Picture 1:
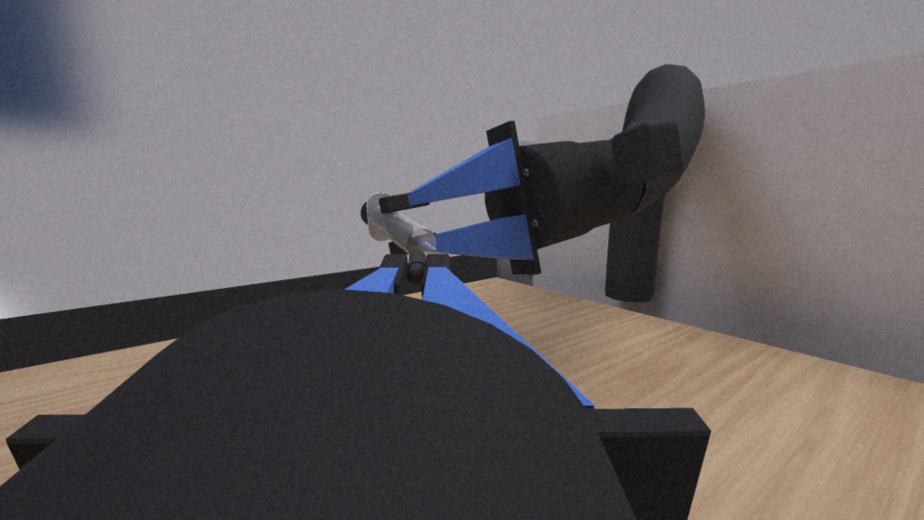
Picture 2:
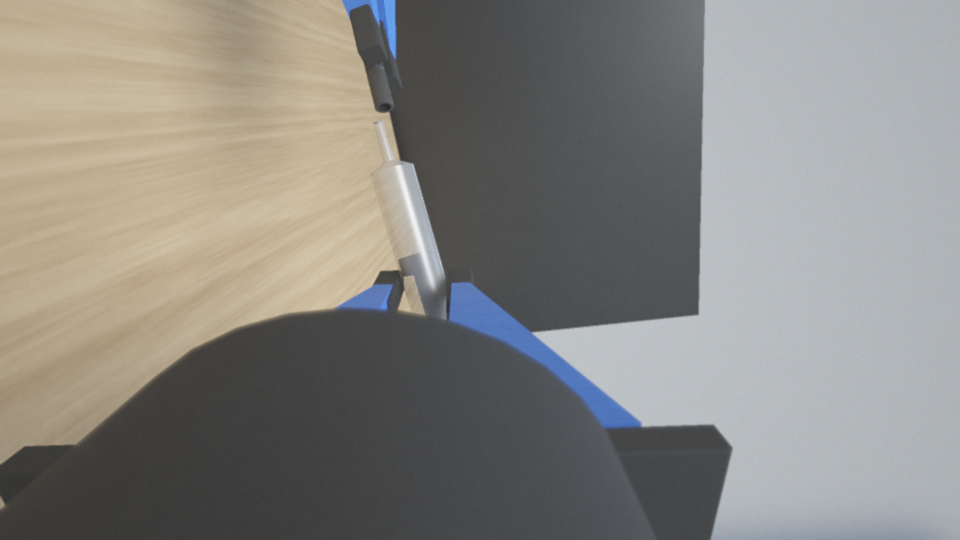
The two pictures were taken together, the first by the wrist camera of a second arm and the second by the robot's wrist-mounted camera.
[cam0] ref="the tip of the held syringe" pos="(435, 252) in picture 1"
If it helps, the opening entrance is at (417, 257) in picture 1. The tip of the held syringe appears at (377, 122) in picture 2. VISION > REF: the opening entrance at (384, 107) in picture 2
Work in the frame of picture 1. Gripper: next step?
Swing the held syringe's rear end 21° to the right and 3° nearer to the camera, pivoting on its tip. Shift the held syringe 7.7 mm to the left and 1.9 mm nearer to the camera. Then slide it straight in.
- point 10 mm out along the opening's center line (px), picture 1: (417, 249)
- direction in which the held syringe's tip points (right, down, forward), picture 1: [0.43, 0.27, -0.86]
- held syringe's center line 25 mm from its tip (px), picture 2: (398, 194)
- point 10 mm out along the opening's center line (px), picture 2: (390, 131)
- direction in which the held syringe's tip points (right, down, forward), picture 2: [-0.26, -0.95, -0.14]
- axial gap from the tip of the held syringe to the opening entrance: 10.2 mm
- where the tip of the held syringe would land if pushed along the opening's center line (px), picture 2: (371, 97)
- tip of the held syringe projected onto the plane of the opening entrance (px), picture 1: (435, 260)
